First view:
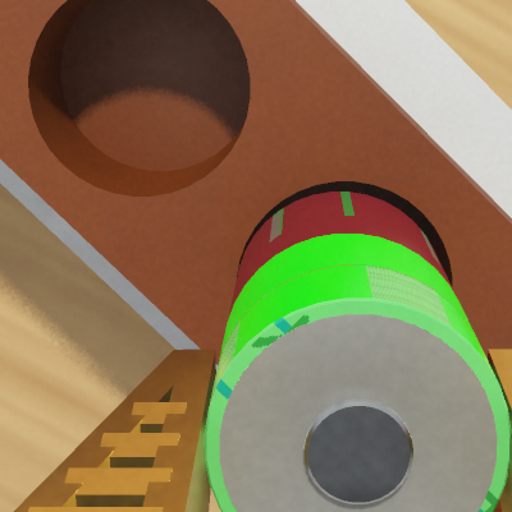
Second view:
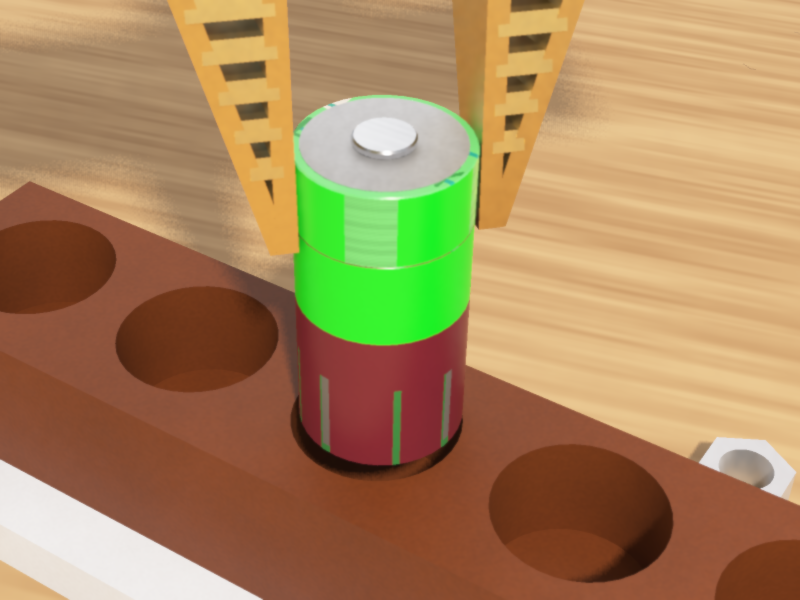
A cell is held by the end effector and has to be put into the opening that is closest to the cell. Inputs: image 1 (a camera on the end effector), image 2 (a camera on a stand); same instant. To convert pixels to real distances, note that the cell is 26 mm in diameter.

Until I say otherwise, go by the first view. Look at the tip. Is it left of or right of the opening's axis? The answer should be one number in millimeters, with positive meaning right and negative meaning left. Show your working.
Tip at [339, 292], opening at [344, 287]
Gap along the axis ≈ 2.0 mm
Pushed straight in, it lands at [339, 288]
Its miss has a component of 5.5 px left
Scale that way ≈ 7.85 px/mm
Offset = 5.5 / 7.85 = 0.7 mm
=> -0.7
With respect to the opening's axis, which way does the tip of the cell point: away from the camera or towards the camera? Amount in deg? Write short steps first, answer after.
If it were straight, the cell would be seen about 15° from end-on
It's seen about 15° from end-on
Its back end leans 15 - 15 = 0°
=> 0°
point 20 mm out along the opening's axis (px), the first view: [350, 334]
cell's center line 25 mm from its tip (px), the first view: [346, 354]
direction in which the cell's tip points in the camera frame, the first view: [0.00, -0.16, 0.99]
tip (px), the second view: [381, 407]
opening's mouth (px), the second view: [376, 417]
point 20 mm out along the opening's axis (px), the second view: [377, 322]
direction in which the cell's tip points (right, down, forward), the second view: [-0.02, 0.78, 0.63]
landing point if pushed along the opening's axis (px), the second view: [380, 416]
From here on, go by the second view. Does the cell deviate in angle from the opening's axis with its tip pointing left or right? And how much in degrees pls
0°
